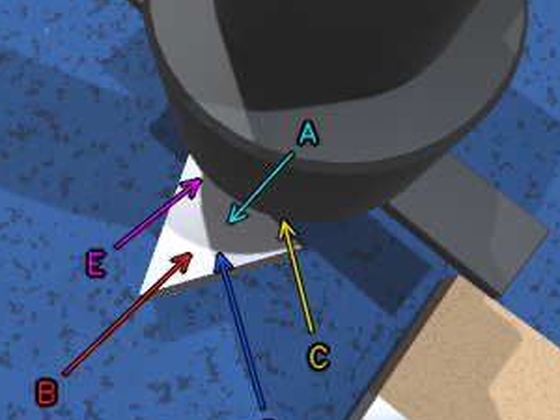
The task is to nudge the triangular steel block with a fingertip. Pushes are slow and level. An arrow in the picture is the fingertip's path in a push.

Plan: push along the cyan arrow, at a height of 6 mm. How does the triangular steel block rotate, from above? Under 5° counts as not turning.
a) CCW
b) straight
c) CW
b
